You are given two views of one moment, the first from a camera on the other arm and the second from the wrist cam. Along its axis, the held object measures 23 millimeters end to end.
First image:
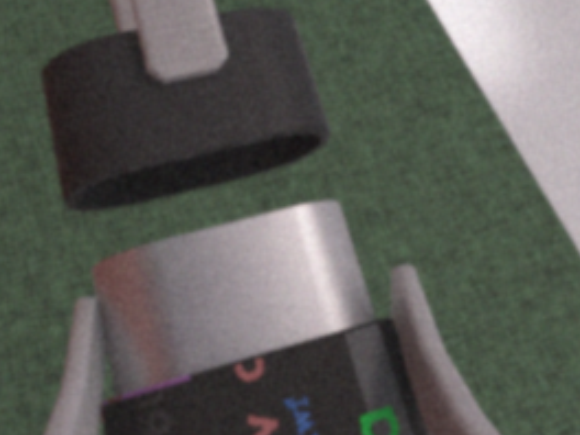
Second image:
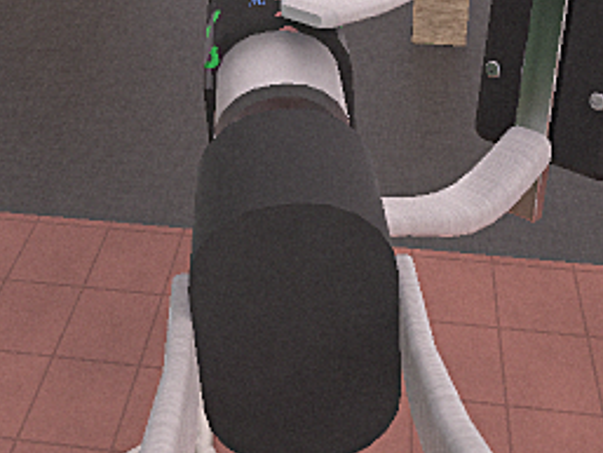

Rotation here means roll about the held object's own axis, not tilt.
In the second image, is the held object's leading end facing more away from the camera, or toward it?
Away
